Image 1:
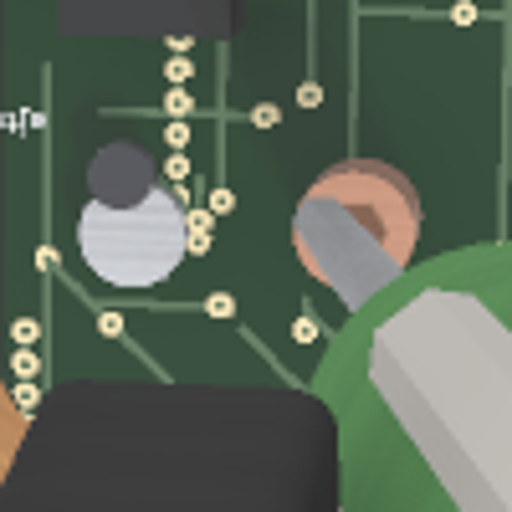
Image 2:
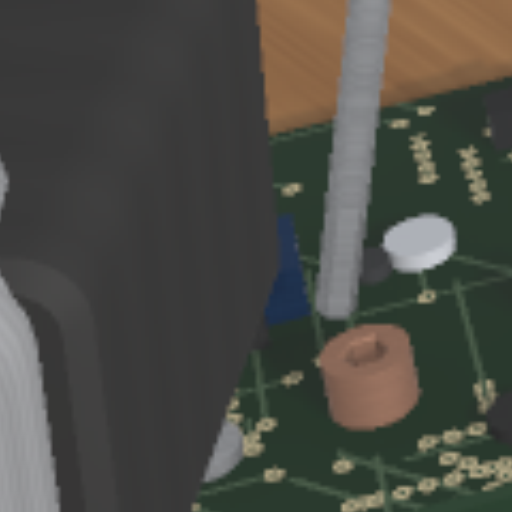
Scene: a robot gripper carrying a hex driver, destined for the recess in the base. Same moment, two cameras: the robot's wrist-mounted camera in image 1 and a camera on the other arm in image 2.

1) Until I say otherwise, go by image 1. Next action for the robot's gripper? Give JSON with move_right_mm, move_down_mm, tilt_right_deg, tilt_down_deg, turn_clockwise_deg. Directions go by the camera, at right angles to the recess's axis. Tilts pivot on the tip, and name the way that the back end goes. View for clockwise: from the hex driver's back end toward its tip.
{"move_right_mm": 1.7, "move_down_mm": 1.5, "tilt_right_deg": -16, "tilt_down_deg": 1, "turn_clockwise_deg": 0}
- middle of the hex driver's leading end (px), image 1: (319, 219)
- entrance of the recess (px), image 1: (354, 232)
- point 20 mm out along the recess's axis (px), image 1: (313, 307)
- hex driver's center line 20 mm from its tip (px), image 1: (375, 288)
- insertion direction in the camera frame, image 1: [0.00, -0.13, 0.99]
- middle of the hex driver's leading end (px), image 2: (335, 310)
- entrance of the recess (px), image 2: (364, 350)
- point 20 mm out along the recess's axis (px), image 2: (324, 150)
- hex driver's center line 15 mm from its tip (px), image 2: (352, 152)
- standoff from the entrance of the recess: 3.7 mm
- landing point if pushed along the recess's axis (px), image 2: (342, 346)
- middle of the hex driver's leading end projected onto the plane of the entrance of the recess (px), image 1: (326, 208)
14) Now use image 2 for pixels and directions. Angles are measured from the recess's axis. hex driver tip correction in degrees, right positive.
16
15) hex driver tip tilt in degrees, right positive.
-16
